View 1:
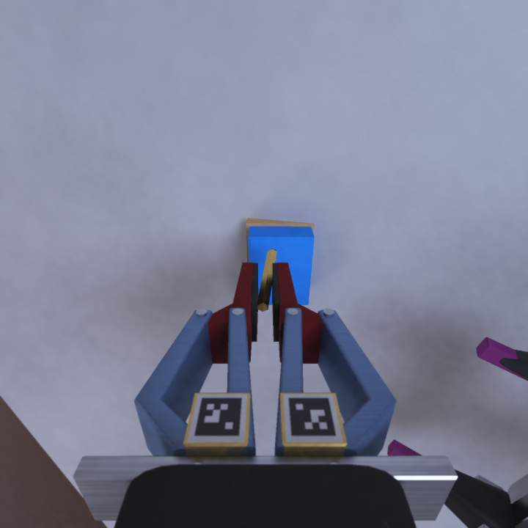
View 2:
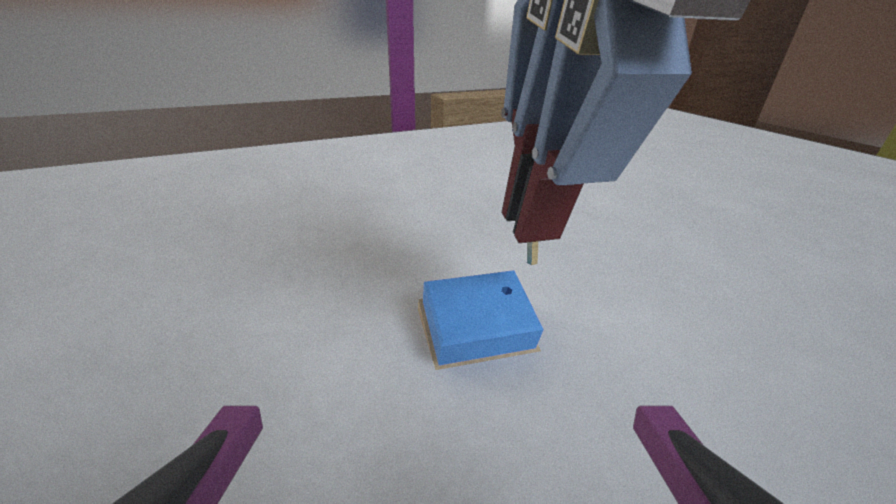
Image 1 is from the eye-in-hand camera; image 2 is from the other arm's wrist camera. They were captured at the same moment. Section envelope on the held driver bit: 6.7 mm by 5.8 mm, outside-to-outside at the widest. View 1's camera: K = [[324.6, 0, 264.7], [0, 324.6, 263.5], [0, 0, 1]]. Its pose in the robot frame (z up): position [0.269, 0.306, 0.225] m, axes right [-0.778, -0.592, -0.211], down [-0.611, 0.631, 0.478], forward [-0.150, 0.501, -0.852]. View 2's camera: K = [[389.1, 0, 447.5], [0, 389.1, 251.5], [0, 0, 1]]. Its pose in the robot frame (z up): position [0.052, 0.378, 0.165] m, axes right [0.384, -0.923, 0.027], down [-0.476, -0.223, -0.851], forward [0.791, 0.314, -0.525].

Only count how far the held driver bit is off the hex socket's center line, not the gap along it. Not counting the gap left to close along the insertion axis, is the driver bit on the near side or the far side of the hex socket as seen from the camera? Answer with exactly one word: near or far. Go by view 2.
far
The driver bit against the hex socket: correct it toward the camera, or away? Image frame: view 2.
toward the camera
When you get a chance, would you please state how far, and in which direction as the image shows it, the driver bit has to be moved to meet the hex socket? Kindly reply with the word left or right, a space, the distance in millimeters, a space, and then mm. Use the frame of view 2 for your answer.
left 9 mm
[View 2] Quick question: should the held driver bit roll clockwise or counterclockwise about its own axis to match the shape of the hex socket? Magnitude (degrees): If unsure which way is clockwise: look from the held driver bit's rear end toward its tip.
0°
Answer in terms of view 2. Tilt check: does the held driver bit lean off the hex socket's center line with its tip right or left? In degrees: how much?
12° right
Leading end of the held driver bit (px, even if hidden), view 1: x=272, y=252
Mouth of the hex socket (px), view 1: x=272, y=252
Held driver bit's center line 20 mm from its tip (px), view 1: x=268, y=273
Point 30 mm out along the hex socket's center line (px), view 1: x=273, y=275
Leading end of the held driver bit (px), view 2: x=532, y=262
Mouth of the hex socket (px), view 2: x=506, y=290
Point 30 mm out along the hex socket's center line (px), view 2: x=517, y=253
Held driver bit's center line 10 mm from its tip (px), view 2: x=532, y=248
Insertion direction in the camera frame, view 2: [-0.08, 0.72, 0.69]
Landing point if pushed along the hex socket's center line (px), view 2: x=524, y=287
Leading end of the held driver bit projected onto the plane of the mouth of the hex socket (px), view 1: x=271, y=238
